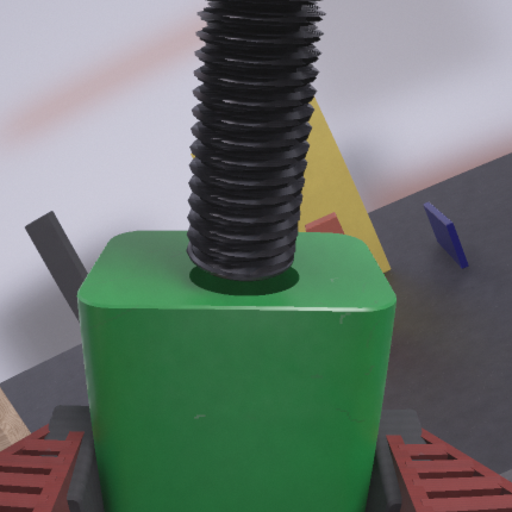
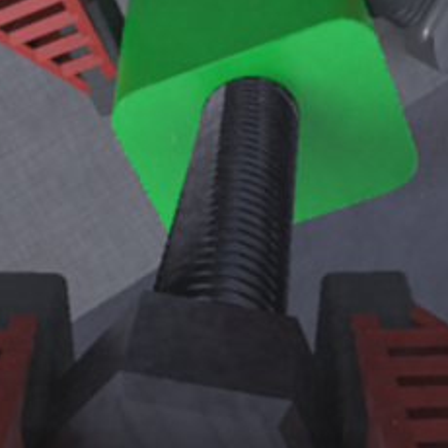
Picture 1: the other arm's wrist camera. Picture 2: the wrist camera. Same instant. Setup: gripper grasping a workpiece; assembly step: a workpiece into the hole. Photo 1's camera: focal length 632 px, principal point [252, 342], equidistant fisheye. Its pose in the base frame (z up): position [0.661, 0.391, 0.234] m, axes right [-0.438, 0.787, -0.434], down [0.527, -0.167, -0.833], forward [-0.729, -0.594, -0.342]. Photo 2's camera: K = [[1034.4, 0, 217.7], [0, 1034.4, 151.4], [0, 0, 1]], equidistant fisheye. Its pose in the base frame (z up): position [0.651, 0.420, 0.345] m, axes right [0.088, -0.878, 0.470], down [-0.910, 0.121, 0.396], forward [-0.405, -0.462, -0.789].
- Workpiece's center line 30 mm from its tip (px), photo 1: [258, 48]
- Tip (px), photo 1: [240, 255]

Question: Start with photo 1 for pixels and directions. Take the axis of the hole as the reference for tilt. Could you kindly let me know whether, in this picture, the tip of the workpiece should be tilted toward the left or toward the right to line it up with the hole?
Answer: The tip should be tilted toward the right.
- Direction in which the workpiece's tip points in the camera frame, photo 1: [-0.08, 0.80, 0.60]
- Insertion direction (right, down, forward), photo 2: [-0.02, -0.54, 0.84]

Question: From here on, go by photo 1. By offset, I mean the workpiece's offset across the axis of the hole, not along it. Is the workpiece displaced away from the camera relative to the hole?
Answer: No
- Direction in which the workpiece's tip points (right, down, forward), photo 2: [0.09, -0.41, 0.91]
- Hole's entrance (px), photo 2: [250, 119]
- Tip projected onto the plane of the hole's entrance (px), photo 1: [240, 279]

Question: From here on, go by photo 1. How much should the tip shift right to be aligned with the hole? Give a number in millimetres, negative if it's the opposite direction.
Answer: 0.6

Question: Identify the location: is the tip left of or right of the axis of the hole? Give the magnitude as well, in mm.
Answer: Left, 0.6 mm
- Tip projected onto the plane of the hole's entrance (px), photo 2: [249, 109]

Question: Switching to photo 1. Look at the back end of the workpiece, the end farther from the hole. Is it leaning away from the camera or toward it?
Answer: Toward it
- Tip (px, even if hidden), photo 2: [250, 121]
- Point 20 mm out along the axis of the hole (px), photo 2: [256, 189]
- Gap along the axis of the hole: 3.7 mm
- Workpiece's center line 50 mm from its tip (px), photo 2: [222, 287]
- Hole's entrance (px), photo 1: [244, 274]

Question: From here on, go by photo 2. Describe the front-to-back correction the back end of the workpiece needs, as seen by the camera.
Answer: Leaning away from the camera

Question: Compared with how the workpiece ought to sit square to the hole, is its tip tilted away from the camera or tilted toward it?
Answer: Away from the camera
